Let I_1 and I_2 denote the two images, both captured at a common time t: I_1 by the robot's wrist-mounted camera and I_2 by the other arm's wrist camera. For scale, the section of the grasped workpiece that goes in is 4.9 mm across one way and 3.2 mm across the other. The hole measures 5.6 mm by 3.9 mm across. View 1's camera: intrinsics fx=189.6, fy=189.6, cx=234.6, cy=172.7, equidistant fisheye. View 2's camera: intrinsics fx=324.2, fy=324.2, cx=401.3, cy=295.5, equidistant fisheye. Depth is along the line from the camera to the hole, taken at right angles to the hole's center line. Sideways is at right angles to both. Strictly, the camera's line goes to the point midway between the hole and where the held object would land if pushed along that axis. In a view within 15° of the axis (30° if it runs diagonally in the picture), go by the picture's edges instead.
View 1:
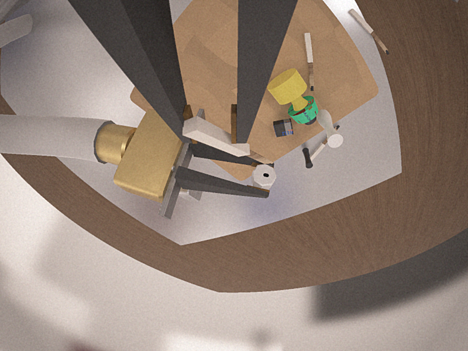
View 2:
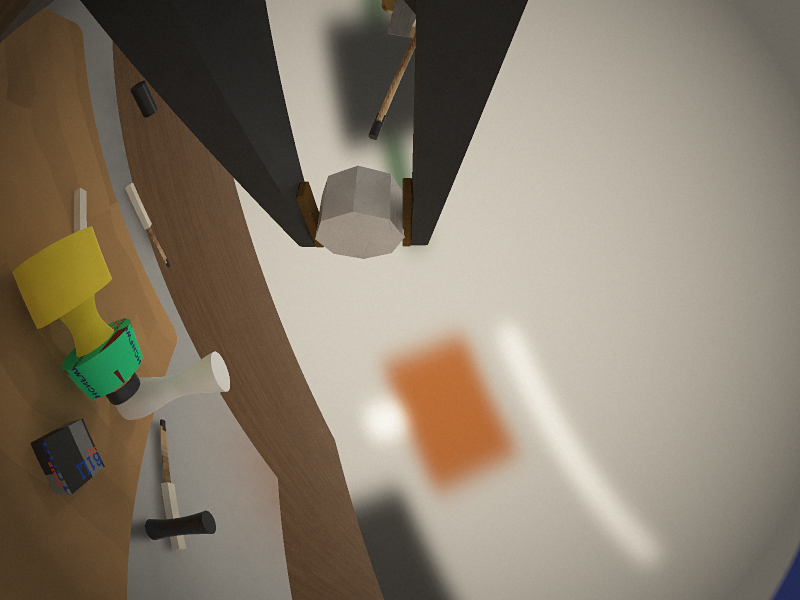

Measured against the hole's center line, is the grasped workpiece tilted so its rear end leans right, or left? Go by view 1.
left
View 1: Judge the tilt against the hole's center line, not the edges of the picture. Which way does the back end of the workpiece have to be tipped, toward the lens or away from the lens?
Away from the lens
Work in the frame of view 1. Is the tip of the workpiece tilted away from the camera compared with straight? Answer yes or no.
yes
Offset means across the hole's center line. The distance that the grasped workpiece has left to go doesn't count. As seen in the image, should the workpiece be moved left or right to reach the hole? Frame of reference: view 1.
Left
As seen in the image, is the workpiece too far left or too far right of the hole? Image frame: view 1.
Too far right
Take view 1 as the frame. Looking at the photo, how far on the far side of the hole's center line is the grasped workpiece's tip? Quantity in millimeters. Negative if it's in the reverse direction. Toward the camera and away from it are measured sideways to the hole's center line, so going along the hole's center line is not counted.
-0.7
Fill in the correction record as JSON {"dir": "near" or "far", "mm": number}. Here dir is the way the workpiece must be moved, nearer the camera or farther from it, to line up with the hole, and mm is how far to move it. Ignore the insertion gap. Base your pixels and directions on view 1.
{"dir": "far", "mm": 0.7}
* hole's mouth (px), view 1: (266, 175)
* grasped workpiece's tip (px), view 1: (271, 164)
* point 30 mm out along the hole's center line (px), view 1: (271, 160)
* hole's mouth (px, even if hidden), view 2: (365, 194)
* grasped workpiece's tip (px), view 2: (372, 137)
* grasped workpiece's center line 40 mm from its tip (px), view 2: (411, 49)
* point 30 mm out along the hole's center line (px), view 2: (370, 128)
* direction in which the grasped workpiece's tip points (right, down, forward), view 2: [-0.33, 0.94, 0.12]
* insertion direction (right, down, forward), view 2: [0.00, 0.93, -0.36]
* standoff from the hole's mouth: 26.1 mm
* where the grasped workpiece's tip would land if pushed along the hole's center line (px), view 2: (368, 195)
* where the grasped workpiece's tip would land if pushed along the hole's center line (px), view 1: (266, 176)
